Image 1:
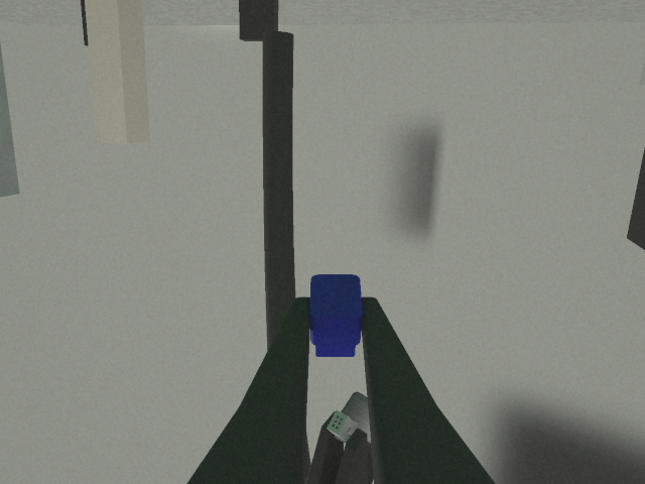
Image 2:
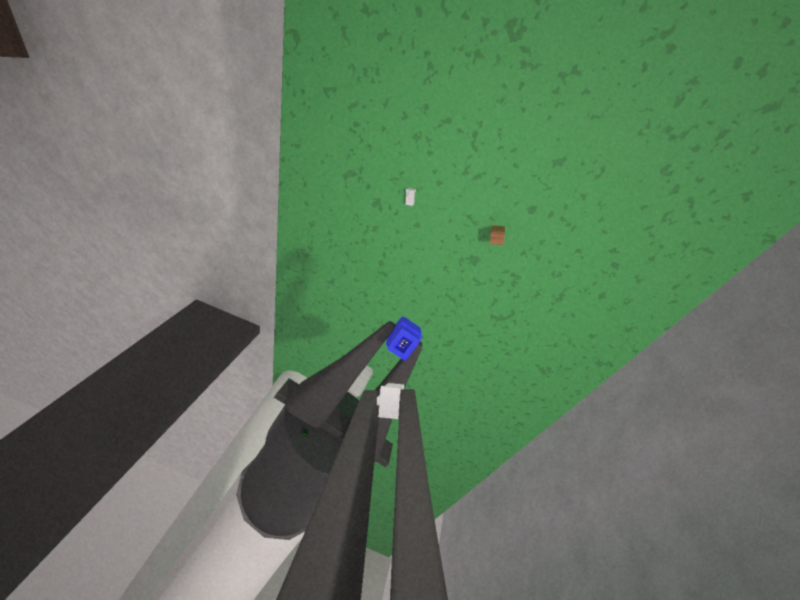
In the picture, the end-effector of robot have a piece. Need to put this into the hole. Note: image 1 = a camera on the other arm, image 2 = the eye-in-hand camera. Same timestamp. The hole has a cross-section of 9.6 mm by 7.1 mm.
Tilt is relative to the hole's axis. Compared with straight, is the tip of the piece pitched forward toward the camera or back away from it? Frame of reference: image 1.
The tip is pitched forward toward the camera.
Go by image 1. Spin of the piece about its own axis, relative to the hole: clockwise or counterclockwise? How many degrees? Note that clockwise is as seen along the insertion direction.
32 degrees counterclockwise
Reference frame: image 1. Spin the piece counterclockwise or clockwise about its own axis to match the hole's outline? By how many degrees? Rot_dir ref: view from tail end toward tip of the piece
32 degrees clockwise
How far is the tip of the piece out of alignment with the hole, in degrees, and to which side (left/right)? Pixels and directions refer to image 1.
15 degrees, left
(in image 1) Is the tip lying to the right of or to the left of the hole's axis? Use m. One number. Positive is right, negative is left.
0.002
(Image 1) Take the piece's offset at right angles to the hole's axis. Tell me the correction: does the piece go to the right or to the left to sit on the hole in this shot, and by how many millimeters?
To the left, 2 millimeters
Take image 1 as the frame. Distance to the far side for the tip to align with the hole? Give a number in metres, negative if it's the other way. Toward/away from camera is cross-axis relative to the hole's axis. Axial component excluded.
0.001
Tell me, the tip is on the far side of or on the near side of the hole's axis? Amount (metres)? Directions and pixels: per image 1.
0.001 m to the near side
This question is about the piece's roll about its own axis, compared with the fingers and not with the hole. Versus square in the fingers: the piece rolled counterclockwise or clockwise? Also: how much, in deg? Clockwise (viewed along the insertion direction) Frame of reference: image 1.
6 degrees clockwise
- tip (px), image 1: (337,422)
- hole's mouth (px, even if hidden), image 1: (334,338)
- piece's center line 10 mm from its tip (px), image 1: (342,427)
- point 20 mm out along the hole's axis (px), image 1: (334,369)
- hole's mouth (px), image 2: (403,344)
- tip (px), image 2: (395,394)
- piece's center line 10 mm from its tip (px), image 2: (392,398)
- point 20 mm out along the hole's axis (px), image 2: (402,357)
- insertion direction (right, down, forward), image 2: [0.03, -0.21, 0.98]
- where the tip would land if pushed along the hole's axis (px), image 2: (400,344)
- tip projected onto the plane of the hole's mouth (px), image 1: (339,339)
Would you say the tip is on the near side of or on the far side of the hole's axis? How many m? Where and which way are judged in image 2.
0.000 m
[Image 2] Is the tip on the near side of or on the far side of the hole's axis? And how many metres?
0.000 m
